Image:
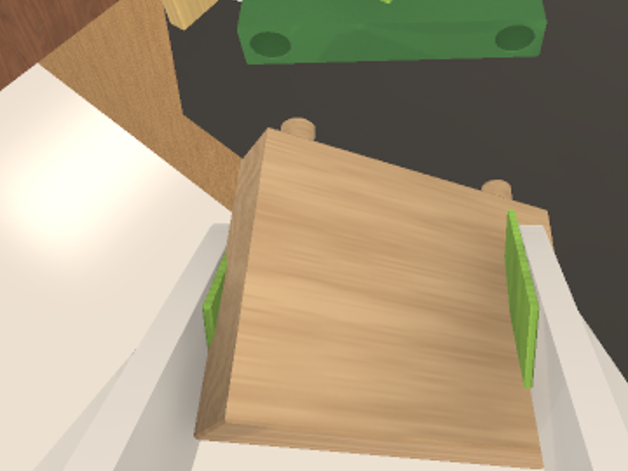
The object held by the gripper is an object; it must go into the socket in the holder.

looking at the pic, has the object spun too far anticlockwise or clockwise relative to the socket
clockwise
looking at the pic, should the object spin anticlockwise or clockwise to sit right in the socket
anticlockwise
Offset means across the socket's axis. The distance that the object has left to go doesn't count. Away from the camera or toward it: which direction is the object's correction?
Toward the camera.
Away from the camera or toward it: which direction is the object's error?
Away from the camera.
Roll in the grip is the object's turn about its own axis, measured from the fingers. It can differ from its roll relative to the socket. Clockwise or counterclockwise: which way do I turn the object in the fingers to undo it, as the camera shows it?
counterclockwise
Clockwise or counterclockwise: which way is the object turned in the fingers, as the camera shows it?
clockwise
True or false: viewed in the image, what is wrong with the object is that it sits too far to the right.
True
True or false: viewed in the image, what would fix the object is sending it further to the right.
False
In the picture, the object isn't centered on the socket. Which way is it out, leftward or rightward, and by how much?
Rightward, 1.3 mm
